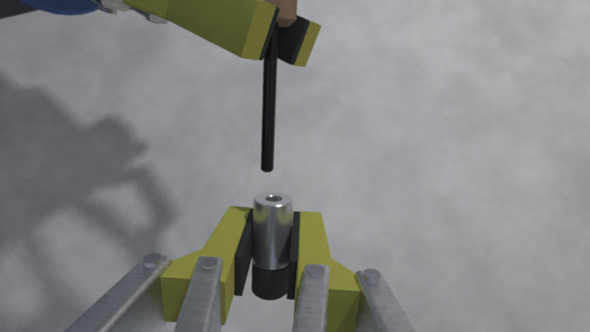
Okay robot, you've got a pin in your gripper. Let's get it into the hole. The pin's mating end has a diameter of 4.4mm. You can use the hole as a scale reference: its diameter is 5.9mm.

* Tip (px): (267, 171)
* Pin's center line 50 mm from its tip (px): (271, 15)
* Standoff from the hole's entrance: 9.3 mm
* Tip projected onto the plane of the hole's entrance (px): (266, 196)

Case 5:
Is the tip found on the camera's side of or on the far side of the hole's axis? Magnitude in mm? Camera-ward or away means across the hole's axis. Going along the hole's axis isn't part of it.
Far side, 1.4 mm

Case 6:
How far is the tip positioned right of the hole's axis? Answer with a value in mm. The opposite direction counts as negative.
-2.5

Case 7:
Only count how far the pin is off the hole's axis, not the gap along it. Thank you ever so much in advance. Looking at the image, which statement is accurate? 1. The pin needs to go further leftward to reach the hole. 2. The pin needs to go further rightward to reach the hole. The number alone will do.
2
